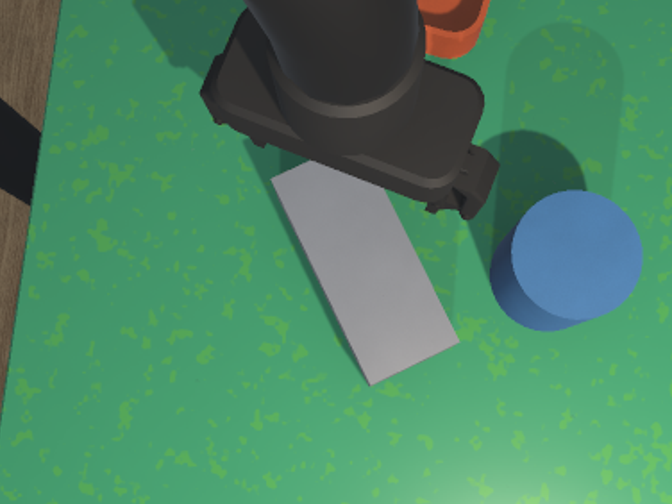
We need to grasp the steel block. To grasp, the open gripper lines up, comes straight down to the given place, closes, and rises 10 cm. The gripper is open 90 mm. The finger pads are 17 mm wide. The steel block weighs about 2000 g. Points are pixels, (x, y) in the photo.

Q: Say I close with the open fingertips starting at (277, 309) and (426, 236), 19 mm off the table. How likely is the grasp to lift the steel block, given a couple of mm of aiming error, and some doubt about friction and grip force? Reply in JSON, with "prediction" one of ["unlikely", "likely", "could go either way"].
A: {"prediction": "could go either way"}
